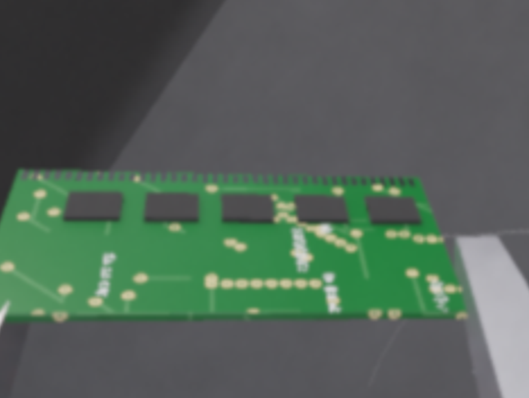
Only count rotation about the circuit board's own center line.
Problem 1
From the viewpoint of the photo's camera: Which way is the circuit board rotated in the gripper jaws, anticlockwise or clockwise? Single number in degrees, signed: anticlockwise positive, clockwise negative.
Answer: -5
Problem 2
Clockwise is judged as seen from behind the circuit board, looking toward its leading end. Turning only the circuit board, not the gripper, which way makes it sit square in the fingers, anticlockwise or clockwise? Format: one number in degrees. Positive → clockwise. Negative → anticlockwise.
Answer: -5
